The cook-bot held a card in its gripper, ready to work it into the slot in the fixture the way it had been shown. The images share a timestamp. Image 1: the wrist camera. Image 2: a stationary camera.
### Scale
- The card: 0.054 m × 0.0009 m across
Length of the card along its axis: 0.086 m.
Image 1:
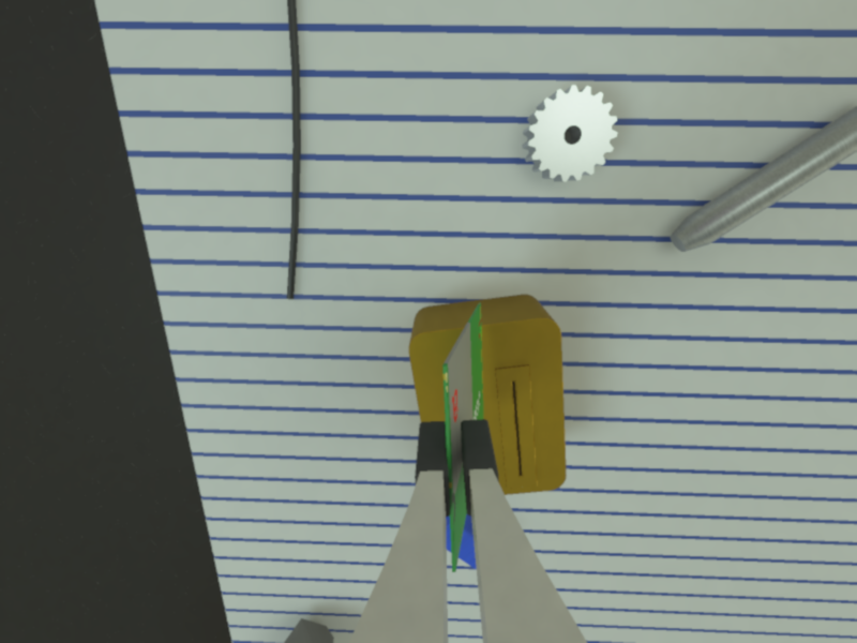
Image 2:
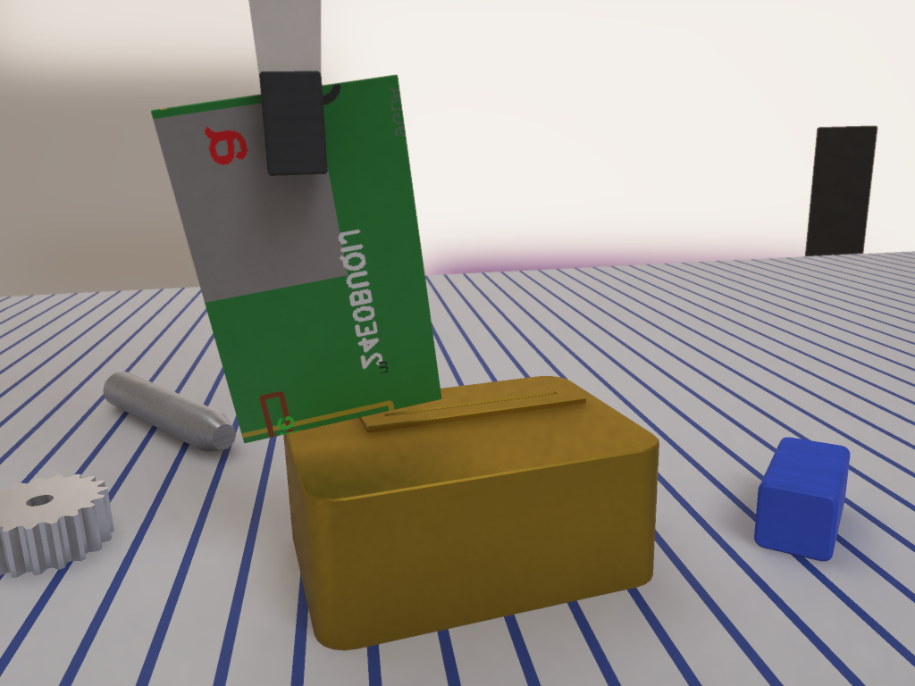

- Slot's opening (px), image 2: (473, 403)
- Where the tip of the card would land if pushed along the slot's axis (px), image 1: (480, 357)
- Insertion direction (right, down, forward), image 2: [0.02, 0.97, 0.26]
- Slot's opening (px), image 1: (517, 431)
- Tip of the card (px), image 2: (345, 420)
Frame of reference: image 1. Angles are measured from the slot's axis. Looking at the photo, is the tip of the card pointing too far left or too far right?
It's pointing too far right.
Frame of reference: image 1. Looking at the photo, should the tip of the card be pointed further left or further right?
It should be pointed further left.
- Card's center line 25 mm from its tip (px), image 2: (328, 338)
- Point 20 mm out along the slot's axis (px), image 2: (471, 340)
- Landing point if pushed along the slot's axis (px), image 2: (346, 438)
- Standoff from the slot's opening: 5 mm
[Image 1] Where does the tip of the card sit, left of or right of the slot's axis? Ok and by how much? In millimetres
8 mm left
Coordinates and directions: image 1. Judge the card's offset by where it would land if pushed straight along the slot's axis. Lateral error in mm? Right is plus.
-8 mm
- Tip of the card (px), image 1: (481, 362)
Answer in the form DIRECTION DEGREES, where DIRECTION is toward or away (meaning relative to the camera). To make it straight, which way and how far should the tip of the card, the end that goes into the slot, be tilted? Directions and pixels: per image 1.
toward 10
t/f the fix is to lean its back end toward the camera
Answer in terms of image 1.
false
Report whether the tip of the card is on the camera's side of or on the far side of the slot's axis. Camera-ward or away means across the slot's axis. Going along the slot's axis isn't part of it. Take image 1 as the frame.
Camera's side
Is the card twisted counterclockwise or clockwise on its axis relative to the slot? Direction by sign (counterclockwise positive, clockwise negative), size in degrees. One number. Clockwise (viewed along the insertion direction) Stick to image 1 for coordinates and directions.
-4
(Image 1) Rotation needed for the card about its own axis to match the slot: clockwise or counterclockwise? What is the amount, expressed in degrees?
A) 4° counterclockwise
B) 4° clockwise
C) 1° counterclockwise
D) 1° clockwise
A
